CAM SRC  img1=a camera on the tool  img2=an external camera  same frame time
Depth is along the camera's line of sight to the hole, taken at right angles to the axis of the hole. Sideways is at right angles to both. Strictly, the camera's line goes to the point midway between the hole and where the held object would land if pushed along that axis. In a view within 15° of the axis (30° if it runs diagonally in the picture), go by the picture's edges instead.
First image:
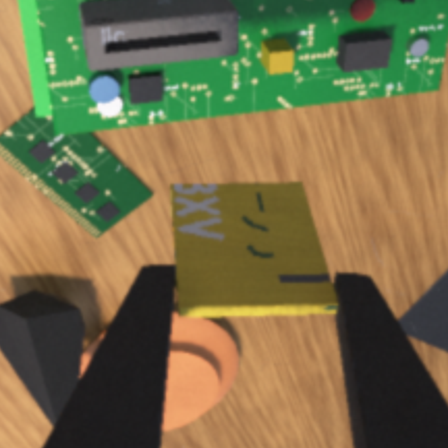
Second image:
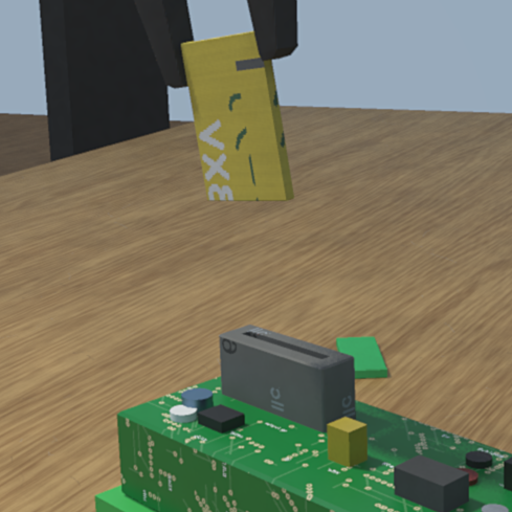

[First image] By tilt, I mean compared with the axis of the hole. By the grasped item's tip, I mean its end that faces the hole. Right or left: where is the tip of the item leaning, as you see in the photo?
right

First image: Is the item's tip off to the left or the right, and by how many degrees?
The right, 8°

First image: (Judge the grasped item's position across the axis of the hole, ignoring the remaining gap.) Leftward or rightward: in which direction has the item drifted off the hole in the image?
Rightward

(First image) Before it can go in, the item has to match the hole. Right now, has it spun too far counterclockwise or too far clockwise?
clockwise

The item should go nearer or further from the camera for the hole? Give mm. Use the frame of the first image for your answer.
Nearer, 15.8 mm.

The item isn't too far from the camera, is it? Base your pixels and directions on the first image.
Yes, it is.

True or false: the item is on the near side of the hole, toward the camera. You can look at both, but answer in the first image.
False
